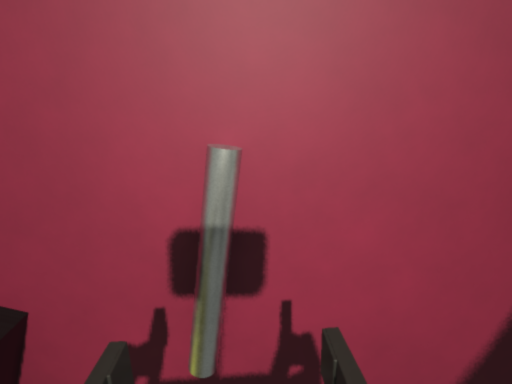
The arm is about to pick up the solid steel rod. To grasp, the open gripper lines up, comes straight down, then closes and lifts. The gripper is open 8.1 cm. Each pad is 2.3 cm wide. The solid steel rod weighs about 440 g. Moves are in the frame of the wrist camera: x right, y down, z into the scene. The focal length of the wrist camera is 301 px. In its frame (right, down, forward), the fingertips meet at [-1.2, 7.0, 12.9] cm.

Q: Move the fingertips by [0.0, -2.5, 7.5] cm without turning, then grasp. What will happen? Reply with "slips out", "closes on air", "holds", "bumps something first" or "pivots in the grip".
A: holds

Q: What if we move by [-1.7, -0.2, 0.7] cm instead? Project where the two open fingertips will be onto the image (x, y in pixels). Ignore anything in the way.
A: [99, 350] and [280, 338]

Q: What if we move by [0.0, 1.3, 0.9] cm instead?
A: [139, 380] and [316, 367]

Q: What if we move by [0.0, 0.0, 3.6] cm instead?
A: [158, 325] and [306, 315]

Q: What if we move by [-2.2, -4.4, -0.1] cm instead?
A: [78, 259] and [271, 249]

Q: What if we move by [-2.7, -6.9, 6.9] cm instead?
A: [133, 197] and [257, 191]

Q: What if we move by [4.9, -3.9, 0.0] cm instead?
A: [246, 270] and [433, 260]
